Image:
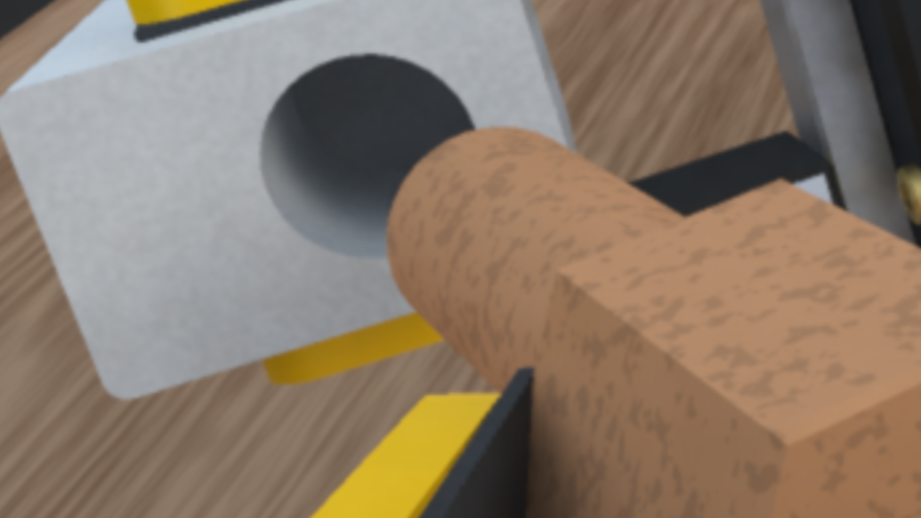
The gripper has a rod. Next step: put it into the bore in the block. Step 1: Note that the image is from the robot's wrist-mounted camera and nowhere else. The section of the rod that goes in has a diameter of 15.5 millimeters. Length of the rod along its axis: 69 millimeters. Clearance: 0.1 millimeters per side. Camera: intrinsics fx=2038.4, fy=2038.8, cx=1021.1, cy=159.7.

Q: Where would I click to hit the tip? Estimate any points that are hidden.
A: (496, 233)

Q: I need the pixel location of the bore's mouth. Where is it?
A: (371, 157)

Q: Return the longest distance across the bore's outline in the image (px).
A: 220 px

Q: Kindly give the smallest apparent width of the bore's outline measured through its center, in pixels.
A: 203 px

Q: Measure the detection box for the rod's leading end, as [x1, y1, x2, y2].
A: [386, 126, 600, 338]

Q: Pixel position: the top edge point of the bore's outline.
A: (363, 54)

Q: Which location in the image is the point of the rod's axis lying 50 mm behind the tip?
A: (793, 461)

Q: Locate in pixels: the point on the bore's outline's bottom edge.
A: (378, 257)

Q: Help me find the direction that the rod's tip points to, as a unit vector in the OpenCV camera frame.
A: [-0.52, -0.20, 0.83]

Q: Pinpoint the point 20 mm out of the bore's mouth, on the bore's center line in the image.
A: (357, 225)

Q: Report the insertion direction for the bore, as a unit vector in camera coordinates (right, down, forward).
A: [-0.26, -0.23, 0.94]

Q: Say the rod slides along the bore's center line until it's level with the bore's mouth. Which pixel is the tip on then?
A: (494, 192)

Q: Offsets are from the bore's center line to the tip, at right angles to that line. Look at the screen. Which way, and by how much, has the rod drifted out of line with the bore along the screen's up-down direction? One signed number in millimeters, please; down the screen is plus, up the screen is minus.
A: +3.3 mm

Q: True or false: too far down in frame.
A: True

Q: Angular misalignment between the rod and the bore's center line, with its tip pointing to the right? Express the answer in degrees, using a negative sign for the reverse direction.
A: -16

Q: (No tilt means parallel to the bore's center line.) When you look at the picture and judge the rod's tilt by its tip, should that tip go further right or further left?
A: The tip should go further right.
